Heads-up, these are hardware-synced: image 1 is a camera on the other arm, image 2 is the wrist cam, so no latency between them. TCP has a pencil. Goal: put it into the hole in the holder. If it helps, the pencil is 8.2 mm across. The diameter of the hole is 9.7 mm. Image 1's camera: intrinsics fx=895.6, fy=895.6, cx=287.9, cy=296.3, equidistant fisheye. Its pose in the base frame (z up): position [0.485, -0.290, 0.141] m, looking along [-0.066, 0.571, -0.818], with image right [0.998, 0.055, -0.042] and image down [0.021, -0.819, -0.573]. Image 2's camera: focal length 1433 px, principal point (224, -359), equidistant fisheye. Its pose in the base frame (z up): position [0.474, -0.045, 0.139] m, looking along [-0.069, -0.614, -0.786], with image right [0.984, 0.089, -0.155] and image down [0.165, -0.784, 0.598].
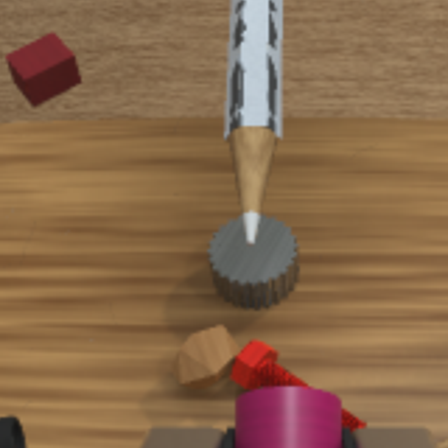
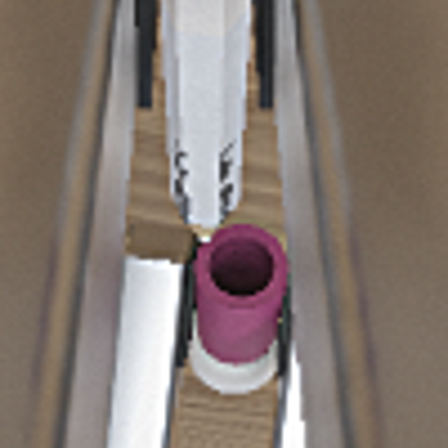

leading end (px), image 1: (250, 243)
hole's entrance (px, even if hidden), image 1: (288, 403)
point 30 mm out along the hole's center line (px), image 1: (288, 199)
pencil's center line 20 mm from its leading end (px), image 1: (253, 121)
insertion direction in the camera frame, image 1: [0.00, 0.91, -0.41]
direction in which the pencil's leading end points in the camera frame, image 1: [0.00, 0.91, -0.41]
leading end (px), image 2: (204, 239)
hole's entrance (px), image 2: (241, 266)
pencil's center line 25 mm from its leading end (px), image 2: (204, 175)
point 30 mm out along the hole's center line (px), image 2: (247, 200)
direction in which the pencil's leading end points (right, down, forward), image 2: [-0.01, 0.66, 0.75]
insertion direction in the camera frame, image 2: [-0.01, 0.66, 0.75]
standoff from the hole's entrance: 21 mm
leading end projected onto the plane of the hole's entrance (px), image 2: (204, 282)
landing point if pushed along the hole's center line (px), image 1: (247, 395)
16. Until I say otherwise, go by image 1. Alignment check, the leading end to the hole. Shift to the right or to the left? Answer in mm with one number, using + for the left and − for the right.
-5
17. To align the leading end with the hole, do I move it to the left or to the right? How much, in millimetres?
5 mm right
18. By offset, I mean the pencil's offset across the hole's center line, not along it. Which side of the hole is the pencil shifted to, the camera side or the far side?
The camera side, 3 mm.
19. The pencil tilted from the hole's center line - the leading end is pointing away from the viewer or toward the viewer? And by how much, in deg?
0.0°
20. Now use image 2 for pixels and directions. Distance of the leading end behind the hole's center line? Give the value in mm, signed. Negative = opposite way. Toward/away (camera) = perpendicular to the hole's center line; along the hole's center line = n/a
-3
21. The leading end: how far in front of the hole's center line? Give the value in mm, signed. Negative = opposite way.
3
